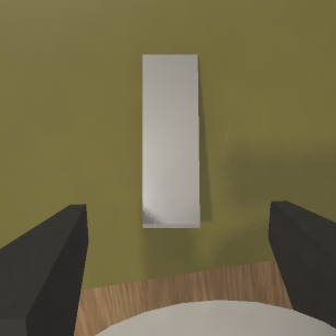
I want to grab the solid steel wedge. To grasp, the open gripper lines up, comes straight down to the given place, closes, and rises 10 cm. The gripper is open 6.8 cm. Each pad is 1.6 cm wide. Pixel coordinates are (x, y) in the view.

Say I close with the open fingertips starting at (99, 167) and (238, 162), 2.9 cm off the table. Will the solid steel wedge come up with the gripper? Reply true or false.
false
